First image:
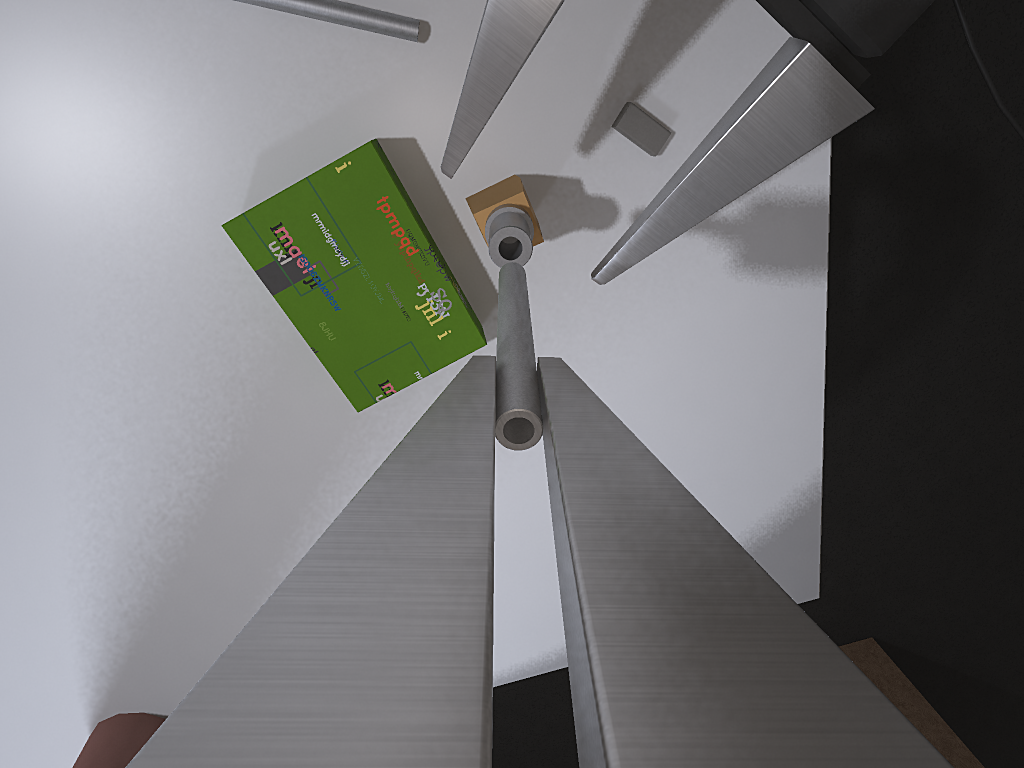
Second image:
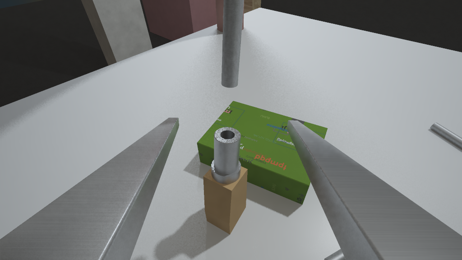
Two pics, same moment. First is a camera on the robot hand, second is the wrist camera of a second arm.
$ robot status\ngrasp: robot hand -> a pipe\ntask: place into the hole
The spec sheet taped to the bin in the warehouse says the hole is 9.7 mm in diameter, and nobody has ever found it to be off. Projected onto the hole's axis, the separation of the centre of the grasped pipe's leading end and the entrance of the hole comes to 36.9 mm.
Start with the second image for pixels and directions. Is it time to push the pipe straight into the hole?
Yes. It's lined up and straight, so slide it straight in.
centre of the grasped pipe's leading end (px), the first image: [512, 275]
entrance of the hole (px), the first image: [510, 248]
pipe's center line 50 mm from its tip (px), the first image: [514, 329]
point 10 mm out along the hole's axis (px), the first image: [511, 255]
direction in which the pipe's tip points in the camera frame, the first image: [-0.01, -0.46, 0.89]
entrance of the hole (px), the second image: [227, 134]
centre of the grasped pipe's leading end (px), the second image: [229, 84]
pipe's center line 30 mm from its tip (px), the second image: [232, 28]
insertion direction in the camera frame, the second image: [-0.04, 0.80, 0.60]
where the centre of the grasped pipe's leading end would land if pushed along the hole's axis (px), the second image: [227, 134]
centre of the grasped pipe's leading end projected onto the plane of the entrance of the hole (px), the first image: [510, 248]
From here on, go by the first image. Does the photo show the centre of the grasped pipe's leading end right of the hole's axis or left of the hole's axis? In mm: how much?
0.0 mm
